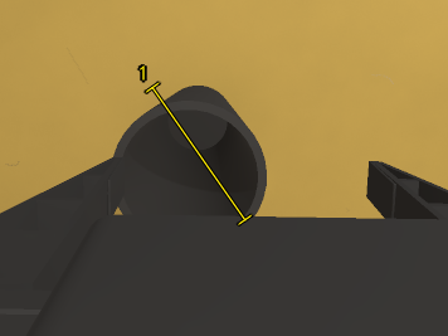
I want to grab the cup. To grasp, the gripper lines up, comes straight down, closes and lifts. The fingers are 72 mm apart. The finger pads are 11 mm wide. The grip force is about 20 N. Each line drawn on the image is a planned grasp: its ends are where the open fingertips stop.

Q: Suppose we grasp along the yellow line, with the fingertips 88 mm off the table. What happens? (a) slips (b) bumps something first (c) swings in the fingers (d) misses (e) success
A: e
